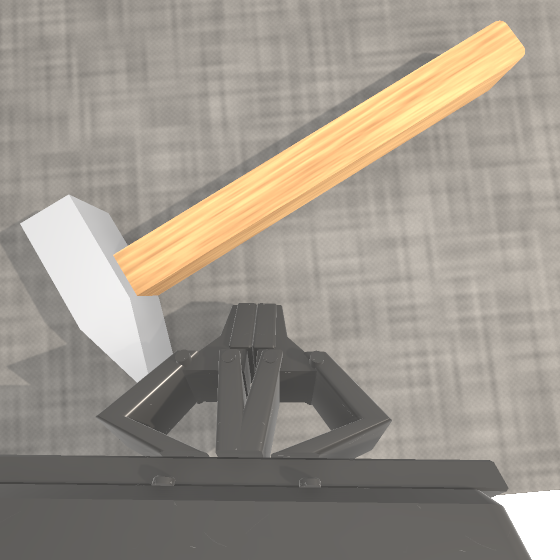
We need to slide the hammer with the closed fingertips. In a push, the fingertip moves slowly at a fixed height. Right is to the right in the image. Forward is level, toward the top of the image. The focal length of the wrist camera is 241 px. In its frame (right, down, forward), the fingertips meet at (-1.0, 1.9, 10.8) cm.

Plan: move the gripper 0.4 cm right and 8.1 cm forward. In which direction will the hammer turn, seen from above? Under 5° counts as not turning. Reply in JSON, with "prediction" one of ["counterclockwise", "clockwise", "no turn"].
{"prediction": "counterclockwise"}

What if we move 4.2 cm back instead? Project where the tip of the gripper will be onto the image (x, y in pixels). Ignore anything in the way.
(258, 420)
